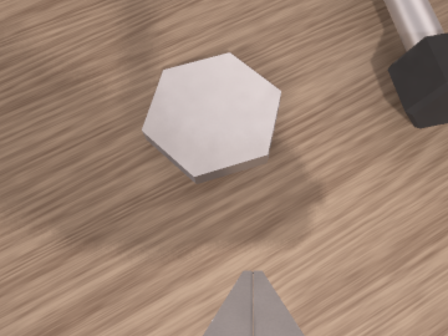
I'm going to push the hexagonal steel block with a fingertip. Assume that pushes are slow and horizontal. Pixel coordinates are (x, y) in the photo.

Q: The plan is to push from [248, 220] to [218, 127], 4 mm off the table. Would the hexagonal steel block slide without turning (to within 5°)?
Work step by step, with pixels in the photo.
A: In the photo, it goes mostly up.
The center of mass is at [213, 115].
The push's line passes through the center of mass.
Pushing up, through the center of mass, slides it with almost no turn.
Answer: Yes.
